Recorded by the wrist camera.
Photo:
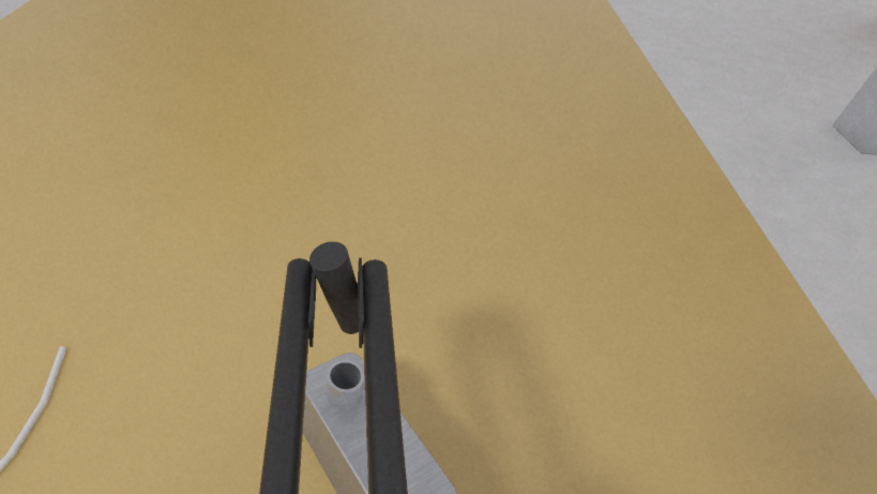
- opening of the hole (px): (345, 375)
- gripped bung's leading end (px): (352, 323)
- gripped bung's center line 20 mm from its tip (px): (339, 287)
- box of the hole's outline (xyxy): [330, 362, 361, 389]
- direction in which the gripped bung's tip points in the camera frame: [0.23, 0.67, 0.71]
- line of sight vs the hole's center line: 33°
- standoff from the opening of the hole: 30 mm
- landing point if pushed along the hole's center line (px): (348, 371)
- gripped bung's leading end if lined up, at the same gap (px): (348, 326)
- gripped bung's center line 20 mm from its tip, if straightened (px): (355, 284)
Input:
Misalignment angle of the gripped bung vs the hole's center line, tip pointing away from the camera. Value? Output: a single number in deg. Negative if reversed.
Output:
4
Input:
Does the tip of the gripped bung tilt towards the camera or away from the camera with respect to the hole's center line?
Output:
away
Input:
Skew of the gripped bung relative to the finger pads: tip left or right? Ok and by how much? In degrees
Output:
14° right
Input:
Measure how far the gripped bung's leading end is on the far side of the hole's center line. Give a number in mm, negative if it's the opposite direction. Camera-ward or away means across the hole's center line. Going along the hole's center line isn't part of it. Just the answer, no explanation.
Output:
2
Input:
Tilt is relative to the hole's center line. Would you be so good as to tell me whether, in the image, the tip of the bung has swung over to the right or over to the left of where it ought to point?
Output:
It has swung 14° over to the right.
